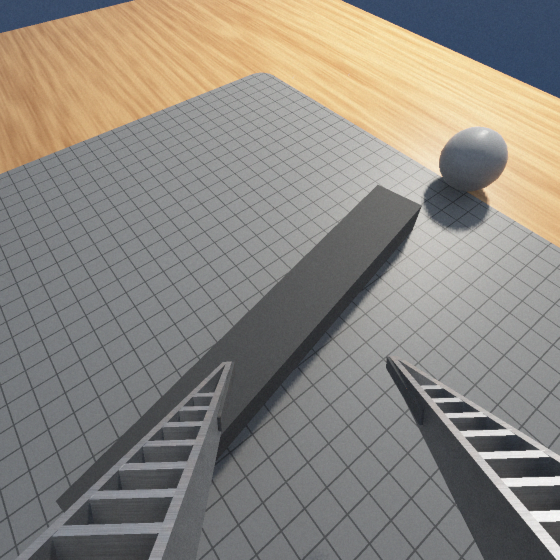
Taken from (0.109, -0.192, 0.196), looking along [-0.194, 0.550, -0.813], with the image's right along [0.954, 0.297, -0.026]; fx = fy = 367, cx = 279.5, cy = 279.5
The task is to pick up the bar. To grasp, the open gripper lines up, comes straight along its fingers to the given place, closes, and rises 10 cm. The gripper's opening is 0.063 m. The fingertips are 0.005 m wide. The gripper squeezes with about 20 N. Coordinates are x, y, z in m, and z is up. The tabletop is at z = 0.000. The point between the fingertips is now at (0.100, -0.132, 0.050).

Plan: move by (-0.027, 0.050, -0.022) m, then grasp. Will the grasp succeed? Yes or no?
No

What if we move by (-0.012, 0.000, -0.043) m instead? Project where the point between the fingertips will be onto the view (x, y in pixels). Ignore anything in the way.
(285, 391)

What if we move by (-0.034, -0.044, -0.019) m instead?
(201, 457)

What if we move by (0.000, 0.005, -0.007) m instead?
(312, 361)

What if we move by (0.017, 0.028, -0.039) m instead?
(350, 354)
